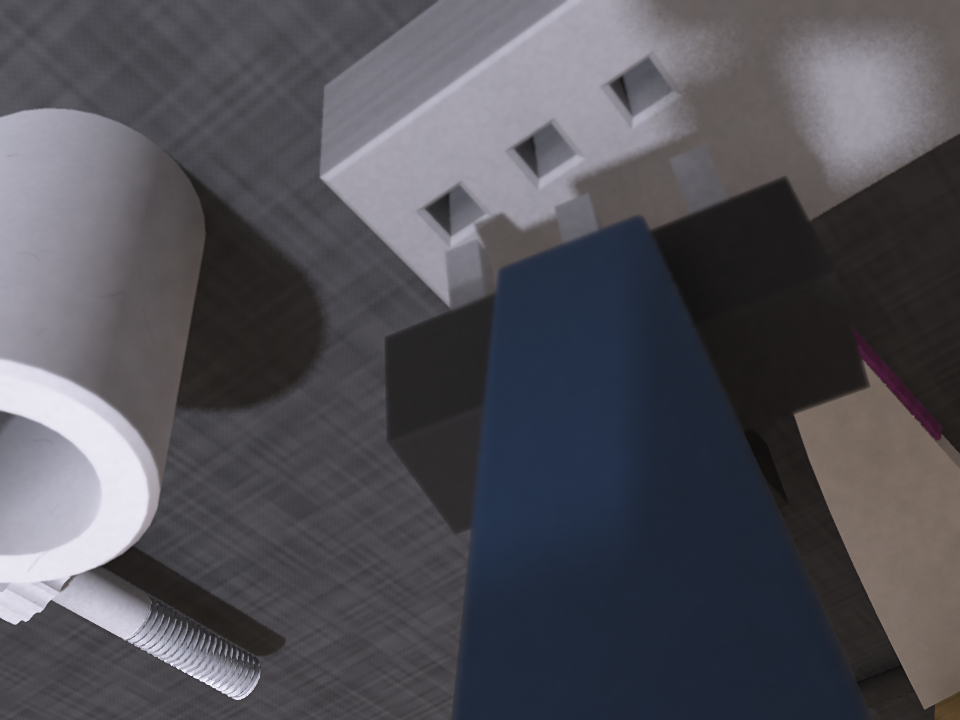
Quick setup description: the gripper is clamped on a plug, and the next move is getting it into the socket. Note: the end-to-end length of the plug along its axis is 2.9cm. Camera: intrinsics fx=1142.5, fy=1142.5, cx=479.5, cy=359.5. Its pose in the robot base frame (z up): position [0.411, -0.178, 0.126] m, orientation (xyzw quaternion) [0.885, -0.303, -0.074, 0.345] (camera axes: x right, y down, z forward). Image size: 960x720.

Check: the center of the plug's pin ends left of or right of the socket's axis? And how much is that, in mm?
Right, 1.8 mm
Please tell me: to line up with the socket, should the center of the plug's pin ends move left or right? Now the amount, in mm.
Left, 1.8 mm
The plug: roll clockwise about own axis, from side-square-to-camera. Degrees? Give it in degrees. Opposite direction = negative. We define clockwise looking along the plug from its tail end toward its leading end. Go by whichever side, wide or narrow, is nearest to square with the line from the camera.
-9
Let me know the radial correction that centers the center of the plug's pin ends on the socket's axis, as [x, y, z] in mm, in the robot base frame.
[-1.3, 1.5, 0.0]
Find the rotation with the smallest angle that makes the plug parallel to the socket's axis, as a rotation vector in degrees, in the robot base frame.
[0, 0, 0]
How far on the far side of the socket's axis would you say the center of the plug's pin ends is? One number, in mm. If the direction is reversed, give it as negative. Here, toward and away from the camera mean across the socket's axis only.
0.9
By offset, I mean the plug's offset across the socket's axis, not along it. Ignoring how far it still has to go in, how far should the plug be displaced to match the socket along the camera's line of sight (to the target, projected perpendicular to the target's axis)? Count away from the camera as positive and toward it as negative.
-0.9 mm
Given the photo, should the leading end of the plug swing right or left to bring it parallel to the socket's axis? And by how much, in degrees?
0 degrees
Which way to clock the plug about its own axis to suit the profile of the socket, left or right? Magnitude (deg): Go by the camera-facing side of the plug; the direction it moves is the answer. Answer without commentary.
Left, 12 degrees
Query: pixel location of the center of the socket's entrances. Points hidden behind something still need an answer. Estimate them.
(545, 155)
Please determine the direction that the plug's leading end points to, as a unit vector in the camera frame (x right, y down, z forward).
[-0.08, -0.66, 0.75]
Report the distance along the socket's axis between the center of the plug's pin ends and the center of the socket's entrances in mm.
10.6 mm
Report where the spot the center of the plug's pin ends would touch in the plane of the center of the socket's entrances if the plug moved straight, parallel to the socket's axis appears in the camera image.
(563, 158)
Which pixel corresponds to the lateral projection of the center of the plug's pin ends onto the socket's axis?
(558, 210)
